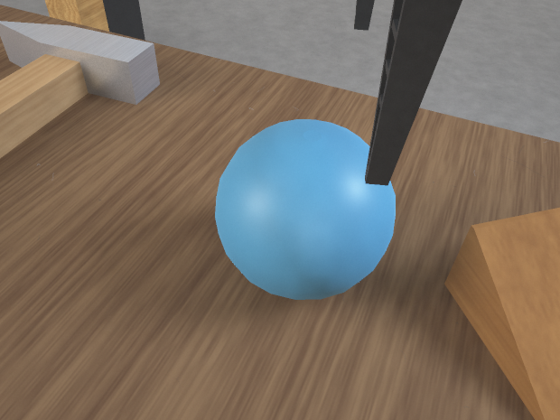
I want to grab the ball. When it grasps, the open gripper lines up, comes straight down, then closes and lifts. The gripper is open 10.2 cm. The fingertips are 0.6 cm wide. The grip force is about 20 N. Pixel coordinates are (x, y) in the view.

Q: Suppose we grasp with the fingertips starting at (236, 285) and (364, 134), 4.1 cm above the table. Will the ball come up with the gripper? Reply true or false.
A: true
